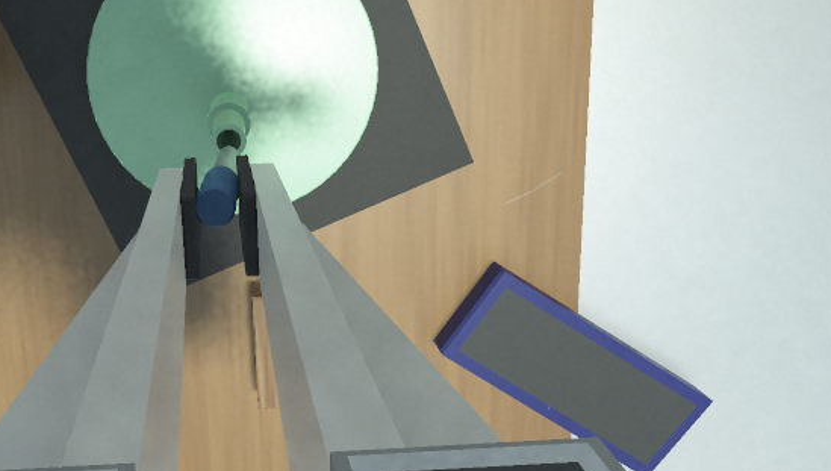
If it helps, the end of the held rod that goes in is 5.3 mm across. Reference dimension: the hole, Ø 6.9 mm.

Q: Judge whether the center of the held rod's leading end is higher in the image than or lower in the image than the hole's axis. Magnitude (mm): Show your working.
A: Tip at (228, 156), hole at (228, 141)
Gap along the axis ≈ 11.6 mm
Pushed straight in, it lands at (228, 146)
Its miss has a component of 4.8 px toward the bottom of the picture
Scale that way ≈ 3.53 px/mm
Offset = 4.8 / 3.53 = 1.4 mm
Final answer: 1.4 mm lower
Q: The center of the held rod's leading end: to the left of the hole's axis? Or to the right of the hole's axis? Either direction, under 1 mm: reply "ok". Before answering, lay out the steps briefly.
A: Tip at (228, 156), hole at (228, 141)
Gap along the axis ≈ 11.6 mm
Pushed straight in, it lands at (228, 146)
Its miss has a component of 0.1 px to the left
Scale that way ≈ 3.61 px/mm
Offset = 0.1 / 3.61 = 0.0 mm
Final answer: ok
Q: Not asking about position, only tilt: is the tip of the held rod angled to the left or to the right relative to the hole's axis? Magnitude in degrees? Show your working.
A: Tip at (228, 156)
50 mm back along its center line: (216, 201)
If it were straight, that would be at (228, 224)
The difference has a component of 12.7 px to the left
At about 5.66 px/mm, that's 12.7 / 5.66 = 2.2 mm
Its tail end leans asin(2.2 / 50) = 3° that way, so its tip points to the right
Final answer: 3° right
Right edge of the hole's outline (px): (241, 141)
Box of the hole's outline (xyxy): [216, 129, 241, 153]
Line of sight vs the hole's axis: 13°
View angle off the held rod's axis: 9°
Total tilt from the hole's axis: 5°
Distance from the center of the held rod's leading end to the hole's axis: 1.4 mm
